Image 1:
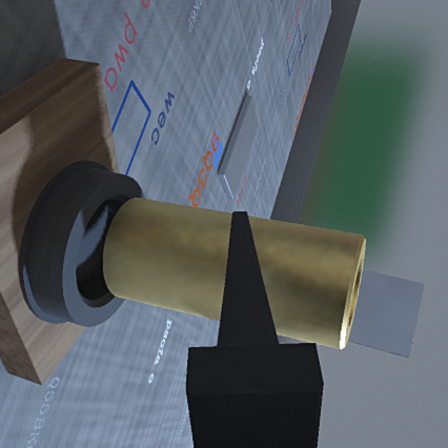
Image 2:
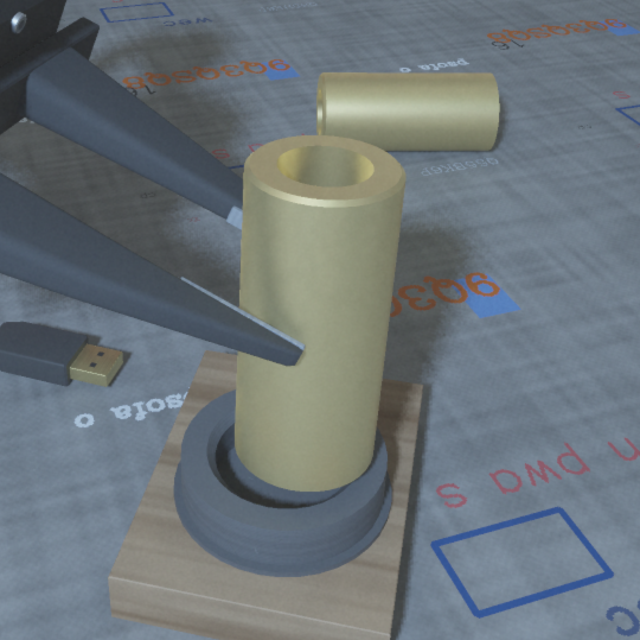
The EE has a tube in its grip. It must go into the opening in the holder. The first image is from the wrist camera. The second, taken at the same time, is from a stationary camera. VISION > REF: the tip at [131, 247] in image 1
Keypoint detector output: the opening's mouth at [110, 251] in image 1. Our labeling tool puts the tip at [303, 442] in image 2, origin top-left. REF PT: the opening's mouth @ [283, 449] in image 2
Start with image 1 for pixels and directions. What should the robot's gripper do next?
Tilt the tube's back end 3° toward the bottom of the picture and 2° to the far side, pivoting on its tip. Move the tube 3 mm toward the bottom of the picture and 4 mm to the near side. Then push it straight in.
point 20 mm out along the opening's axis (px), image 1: [167, 266]
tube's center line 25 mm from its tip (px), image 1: [202, 261]
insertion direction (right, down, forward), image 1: [-0.94, -0.22, 0.27]
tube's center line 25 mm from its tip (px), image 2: [310, 355]
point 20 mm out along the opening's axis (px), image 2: [286, 385]
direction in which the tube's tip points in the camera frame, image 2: [-0.03, 0.88, 0.47]
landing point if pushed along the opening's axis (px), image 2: [302, 456]
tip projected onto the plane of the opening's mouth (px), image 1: [119, 244]
